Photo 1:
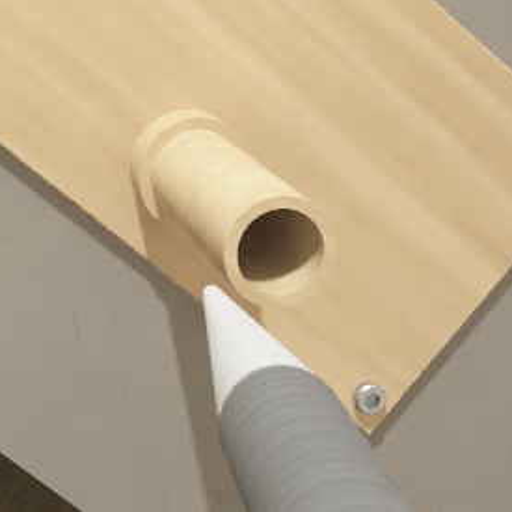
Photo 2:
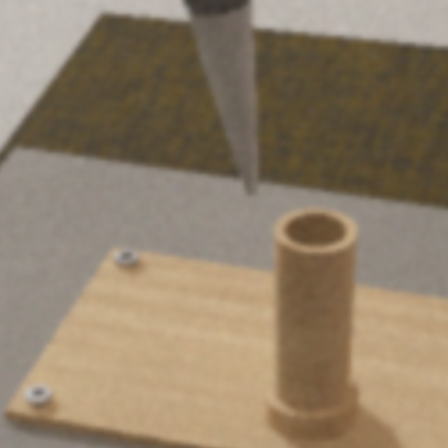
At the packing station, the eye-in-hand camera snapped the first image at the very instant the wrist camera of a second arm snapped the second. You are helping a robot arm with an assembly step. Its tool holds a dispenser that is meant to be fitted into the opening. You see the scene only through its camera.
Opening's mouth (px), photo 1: (280, 252)
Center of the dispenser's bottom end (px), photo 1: (211, 294)
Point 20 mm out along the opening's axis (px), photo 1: (344, 310)
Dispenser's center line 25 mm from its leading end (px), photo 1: (253, 374)
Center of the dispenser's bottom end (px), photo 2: (252, 193)
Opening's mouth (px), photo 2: (315, 230)
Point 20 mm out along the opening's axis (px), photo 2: (318, 133)
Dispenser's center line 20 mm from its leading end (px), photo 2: (234, 91)
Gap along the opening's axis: 11.4 mm
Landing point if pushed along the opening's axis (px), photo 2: (252, 247)
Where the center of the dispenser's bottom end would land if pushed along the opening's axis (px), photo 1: (184, 261)
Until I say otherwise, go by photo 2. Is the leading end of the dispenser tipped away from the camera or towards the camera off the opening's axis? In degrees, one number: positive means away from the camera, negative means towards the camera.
1
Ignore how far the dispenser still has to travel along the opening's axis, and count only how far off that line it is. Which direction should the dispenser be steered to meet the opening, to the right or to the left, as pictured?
It should be steered to the right.
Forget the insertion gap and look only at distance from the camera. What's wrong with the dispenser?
Too close to the camera.
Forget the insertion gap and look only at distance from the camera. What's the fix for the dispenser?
Move it away from the camera.
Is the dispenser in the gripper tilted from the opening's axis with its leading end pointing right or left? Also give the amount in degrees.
9 degrees right
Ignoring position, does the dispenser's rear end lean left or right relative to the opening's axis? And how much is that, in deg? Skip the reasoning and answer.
9 degrees left
